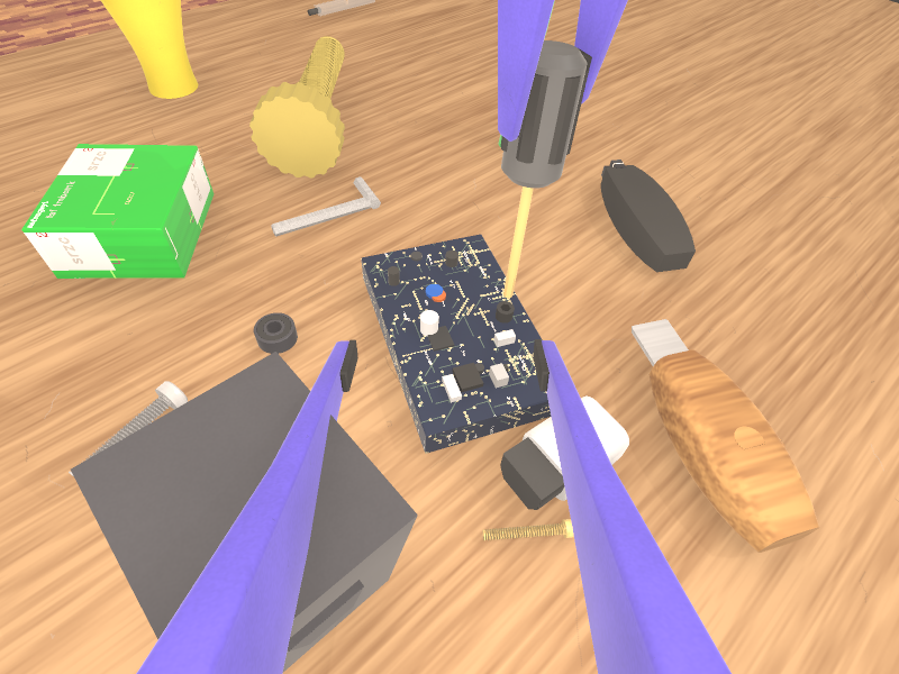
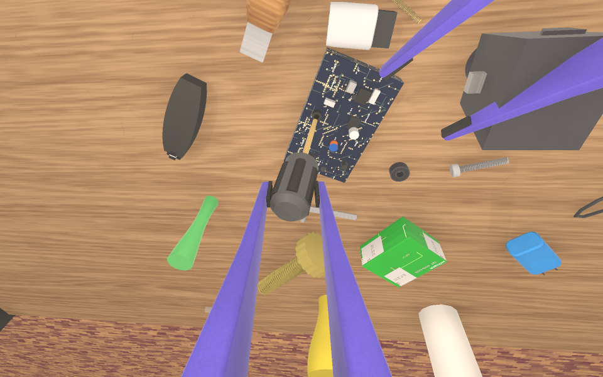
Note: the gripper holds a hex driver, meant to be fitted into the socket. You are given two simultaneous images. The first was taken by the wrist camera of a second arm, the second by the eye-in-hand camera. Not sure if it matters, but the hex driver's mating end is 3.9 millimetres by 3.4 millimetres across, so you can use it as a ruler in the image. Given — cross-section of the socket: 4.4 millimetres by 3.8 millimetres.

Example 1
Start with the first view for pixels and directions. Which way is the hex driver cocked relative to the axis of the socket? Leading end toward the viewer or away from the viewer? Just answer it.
toward

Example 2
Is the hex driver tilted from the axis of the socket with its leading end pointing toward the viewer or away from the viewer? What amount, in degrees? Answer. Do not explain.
8° toward

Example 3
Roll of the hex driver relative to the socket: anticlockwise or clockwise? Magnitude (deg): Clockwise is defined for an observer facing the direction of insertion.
Unclear from this view: probably between 16° clockwise and 23° anticlockwise. I'd look again from closer, or from another side.

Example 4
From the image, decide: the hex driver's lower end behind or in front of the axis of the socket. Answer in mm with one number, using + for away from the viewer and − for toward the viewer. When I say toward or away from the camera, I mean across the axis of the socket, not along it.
1
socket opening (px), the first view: x=505, y=307
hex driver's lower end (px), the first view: x=507, y=295
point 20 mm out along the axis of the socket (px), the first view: x=512, y=273
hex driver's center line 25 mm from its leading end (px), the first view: x=517, y=244
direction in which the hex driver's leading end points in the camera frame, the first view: [-0.07, 0.72, 0.69]
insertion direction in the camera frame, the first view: [-0.05, 0.62, 0.79]
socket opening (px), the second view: x=316, y=116
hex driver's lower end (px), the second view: x=315, y=120
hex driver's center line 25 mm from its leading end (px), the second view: x=309, y=139
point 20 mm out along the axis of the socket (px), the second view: x=315, y=128
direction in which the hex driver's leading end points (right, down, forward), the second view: [0.20, -0.67, 0.72]
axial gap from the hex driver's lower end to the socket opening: 6 mm
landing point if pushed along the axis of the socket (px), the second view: x=315, y=117
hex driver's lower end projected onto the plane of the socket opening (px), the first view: x=505, y=305
